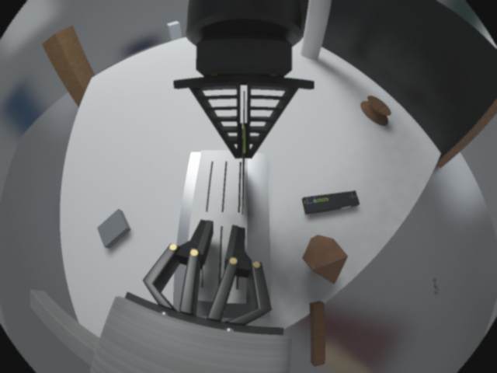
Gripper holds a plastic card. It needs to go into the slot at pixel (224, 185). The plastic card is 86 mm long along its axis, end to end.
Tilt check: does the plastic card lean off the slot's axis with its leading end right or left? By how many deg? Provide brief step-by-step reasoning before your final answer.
Leading end at (242, 187)
50 mm back along its center line: (243, 155)
If it were straight, that would be at (242, 157)
The difference has a component of 1.1 px right
At about 1.41 px/mm, that's 1.1 / 1.41 = 0.8 mm
Its back end leans asin(0.8 / 50) = 1° that way, so its leading end points left
So: Left, 1°

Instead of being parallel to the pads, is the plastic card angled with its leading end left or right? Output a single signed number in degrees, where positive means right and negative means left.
-1

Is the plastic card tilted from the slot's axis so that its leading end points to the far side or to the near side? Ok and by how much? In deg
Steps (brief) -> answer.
Leading end at (242, 187)
50 mm back along its center line: (243, 155)
If it were straight, that would be at (242, 157)
The difference has a component of 2.2 px to the far side
At about 1.15 px/mm, that's 2.2 / 1.15 = 1.9 mm
Its back end leans asin(1.9 / 50) = 2° that way, so its leading end points to the near side
So: Near side, 2°

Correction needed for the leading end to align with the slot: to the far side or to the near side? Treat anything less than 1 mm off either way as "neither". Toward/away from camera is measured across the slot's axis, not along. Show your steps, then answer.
Leading end at (242, 187), slot at (224, 185)
Gap along the axis ≈ 1.2 mm
Pushed straight in, it lands at (242, 188)
Its miss has a component of 5.2 px to the near side
Scale that way ≈ 0.94 px/mm
Offset = 5.2 / 0.94 = 5.5 mm
So: Far side

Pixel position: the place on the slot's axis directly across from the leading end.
(224, 184)

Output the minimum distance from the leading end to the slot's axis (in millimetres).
17.8 mm
